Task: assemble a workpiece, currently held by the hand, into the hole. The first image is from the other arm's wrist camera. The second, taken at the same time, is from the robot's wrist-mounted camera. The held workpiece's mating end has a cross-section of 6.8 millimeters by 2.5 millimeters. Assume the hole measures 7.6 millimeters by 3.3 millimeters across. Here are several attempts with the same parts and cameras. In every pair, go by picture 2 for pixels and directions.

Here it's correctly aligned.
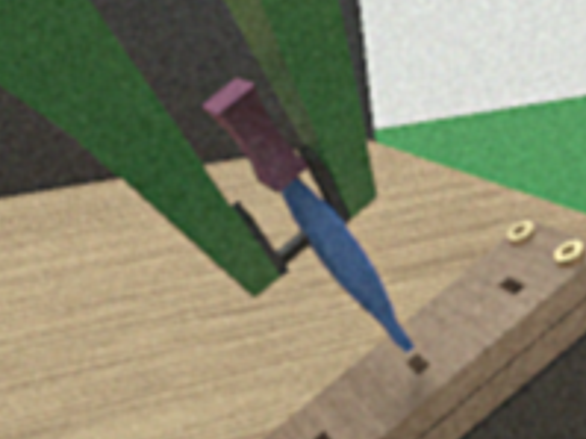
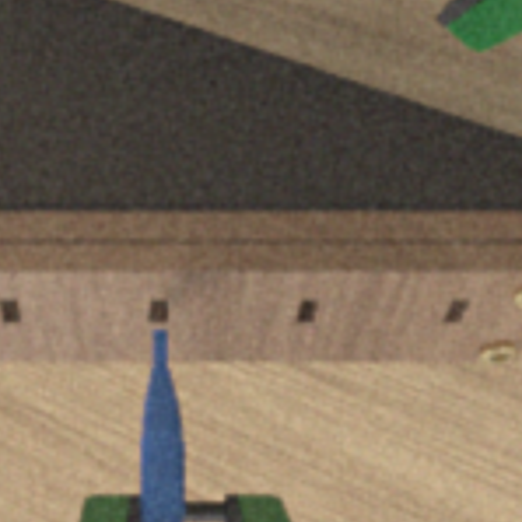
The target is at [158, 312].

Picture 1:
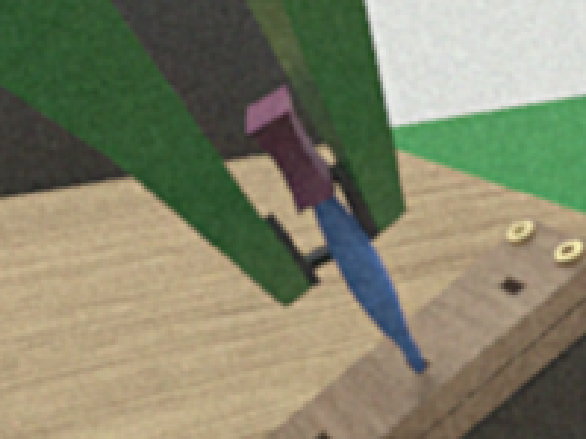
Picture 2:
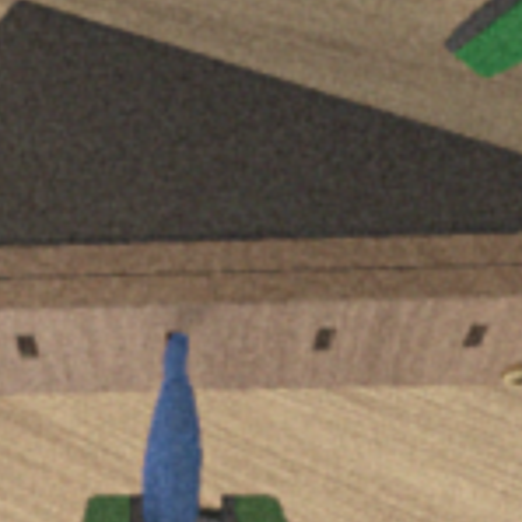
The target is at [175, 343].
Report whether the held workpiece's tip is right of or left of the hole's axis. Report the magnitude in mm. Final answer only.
Right, 0.1 mm
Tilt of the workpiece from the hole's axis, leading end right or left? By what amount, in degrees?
Right, 3.3°
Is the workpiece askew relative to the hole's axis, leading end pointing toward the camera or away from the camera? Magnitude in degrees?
Away, 2.6°

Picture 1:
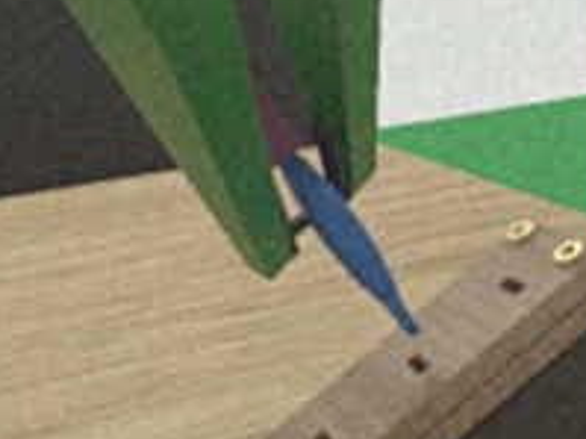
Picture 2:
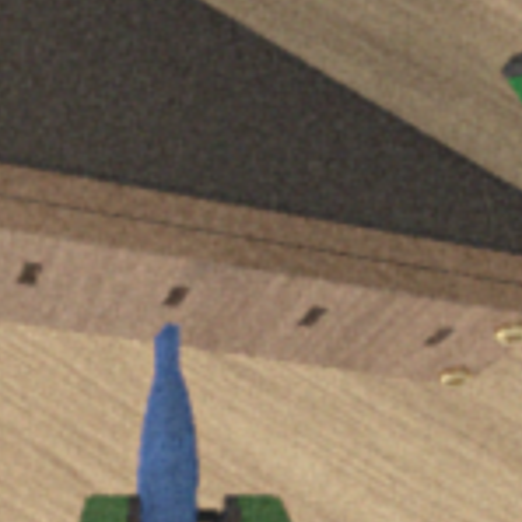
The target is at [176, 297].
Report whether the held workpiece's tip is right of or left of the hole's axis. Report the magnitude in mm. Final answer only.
Left, 1.8 mm
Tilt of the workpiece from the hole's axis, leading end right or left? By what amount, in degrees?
Right, 0.7°
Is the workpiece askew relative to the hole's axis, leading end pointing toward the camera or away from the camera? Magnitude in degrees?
Toward, 3.7°

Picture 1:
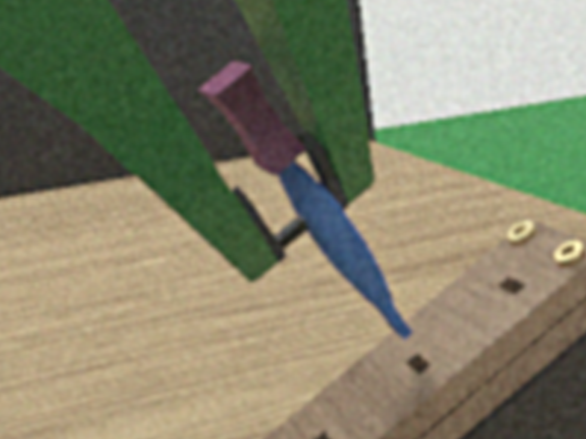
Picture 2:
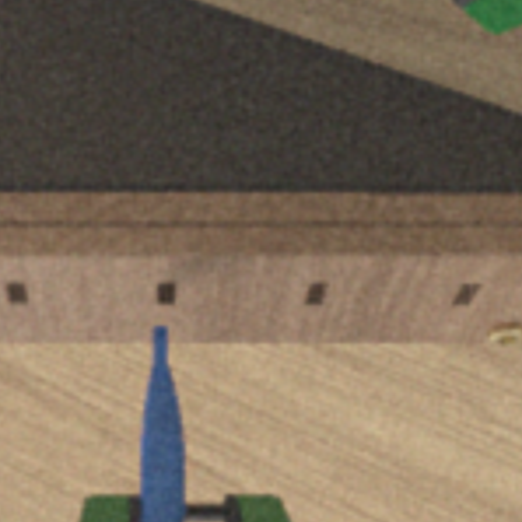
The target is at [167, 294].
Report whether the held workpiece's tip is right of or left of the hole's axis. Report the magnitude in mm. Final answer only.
Left, 1.5 mm
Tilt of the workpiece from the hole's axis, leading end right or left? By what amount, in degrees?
0.0°
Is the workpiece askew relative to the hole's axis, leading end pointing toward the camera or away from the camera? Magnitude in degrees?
0.0°

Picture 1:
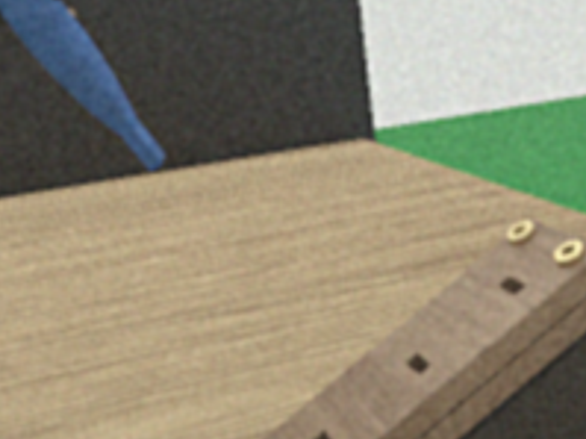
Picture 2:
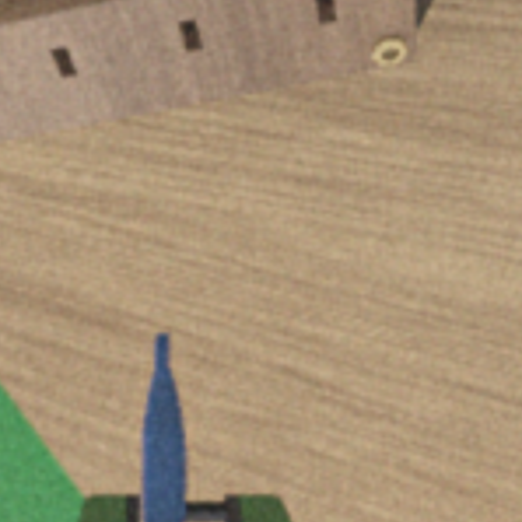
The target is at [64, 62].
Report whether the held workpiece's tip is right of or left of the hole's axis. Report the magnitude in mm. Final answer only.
Right, 20.4 mm
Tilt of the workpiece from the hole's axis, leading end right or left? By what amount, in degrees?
0.0°
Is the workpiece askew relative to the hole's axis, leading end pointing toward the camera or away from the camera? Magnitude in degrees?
0.0°
